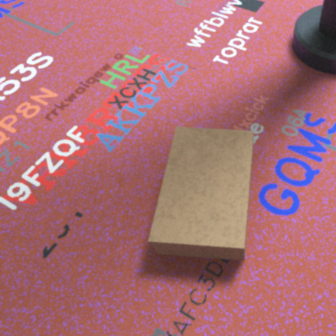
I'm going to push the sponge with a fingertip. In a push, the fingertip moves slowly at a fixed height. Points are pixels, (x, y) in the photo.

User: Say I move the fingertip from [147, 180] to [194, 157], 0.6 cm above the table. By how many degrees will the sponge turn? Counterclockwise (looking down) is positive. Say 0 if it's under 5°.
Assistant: -26
